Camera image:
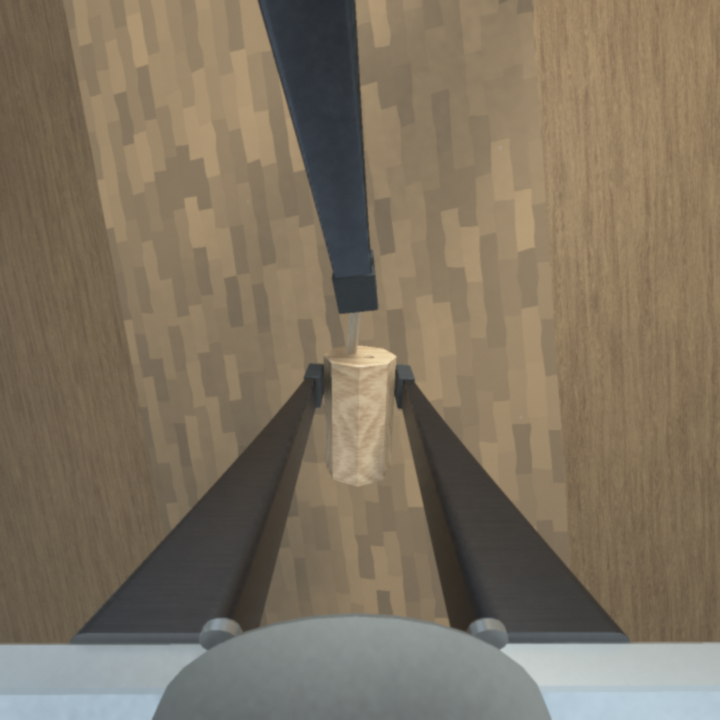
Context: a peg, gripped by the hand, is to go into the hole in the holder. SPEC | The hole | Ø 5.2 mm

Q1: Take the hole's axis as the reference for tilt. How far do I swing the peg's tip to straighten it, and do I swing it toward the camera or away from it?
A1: 26.1°, toward the camera
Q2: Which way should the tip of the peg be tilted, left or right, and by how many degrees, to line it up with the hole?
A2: Right, 3.2 degrees
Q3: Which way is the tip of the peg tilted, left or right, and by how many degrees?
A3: Left, 3.2 degrees
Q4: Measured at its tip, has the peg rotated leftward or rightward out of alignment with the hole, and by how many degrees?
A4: Leftward, 3.2°
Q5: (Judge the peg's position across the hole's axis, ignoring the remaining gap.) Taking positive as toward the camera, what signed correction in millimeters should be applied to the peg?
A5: +4.8 mm
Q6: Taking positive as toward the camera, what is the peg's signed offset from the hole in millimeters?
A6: -4.8 mm
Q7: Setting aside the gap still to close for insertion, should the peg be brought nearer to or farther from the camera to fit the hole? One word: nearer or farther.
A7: nearer
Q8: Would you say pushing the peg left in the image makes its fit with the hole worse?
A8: Yes
